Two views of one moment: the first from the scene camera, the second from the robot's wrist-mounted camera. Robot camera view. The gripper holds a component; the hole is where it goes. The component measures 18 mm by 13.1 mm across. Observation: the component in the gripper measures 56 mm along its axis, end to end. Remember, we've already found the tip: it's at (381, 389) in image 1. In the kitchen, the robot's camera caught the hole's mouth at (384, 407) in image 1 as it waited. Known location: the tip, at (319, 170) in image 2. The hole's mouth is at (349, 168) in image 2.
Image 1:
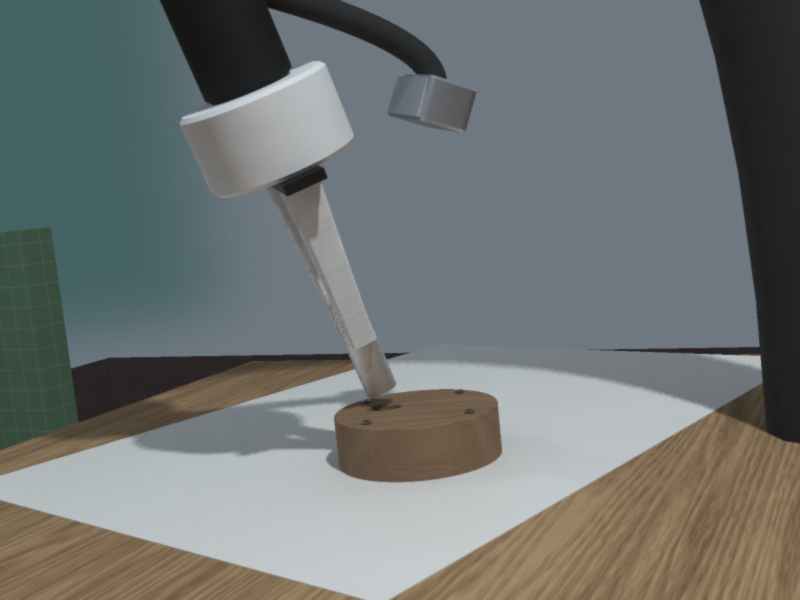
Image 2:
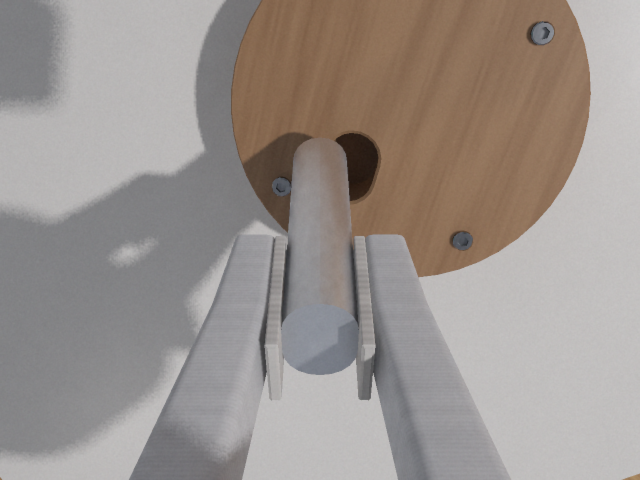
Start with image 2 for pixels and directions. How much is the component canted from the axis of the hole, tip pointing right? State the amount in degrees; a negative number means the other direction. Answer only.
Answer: -8

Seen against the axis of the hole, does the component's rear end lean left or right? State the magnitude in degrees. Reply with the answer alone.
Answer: Right, 8 degrees

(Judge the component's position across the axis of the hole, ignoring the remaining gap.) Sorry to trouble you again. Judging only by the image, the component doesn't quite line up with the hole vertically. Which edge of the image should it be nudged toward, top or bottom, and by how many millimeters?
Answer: Bottom, 1.4 mm

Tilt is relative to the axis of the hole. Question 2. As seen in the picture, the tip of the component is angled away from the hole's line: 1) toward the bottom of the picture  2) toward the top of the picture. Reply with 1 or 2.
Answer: 2

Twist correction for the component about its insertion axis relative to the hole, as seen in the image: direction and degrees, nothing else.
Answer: clockwise 14°

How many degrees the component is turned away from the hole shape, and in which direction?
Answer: 14° counterclockwise

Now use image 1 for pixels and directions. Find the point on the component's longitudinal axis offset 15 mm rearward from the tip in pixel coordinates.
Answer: (371, 366)

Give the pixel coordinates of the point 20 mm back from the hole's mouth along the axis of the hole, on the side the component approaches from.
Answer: (380, 371)

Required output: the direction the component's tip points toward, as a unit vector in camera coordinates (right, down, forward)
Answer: [0.36, 0.88, 0.32]

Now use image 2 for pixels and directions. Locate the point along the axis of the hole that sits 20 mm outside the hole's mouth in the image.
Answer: (341, 187)

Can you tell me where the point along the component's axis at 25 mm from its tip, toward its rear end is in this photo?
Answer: (319, 231)

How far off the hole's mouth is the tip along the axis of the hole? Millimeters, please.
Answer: 8.8 mm

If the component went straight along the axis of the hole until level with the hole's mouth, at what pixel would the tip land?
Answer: (324, 162)

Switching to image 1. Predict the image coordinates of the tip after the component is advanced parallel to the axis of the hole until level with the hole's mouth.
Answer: (383, 404)
